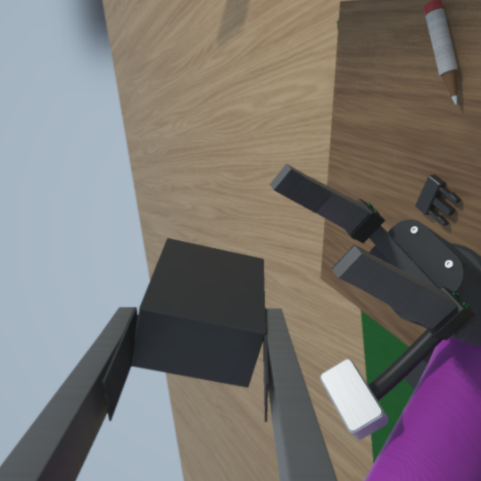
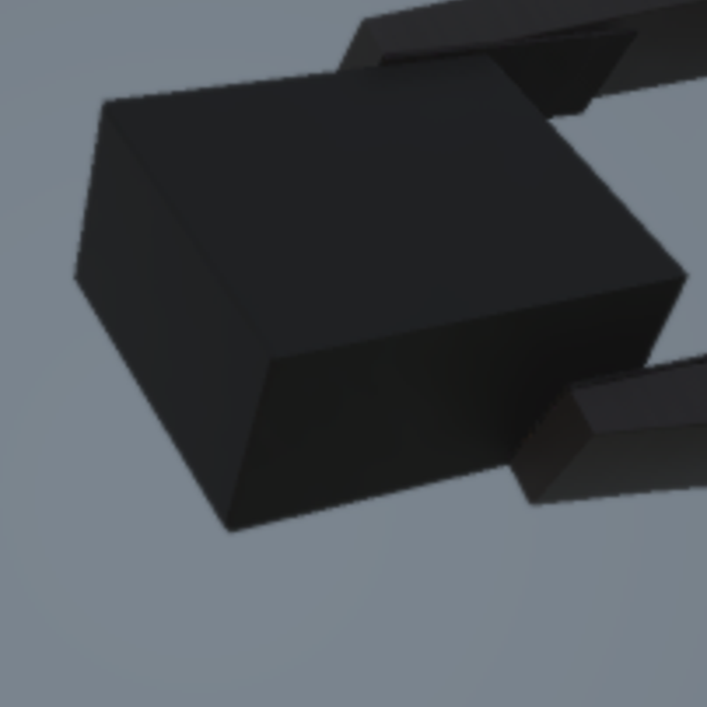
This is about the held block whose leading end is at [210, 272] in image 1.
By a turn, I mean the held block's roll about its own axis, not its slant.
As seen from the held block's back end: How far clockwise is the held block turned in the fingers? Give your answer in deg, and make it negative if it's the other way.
13

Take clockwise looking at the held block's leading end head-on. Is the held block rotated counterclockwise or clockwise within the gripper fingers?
Counterclockwise
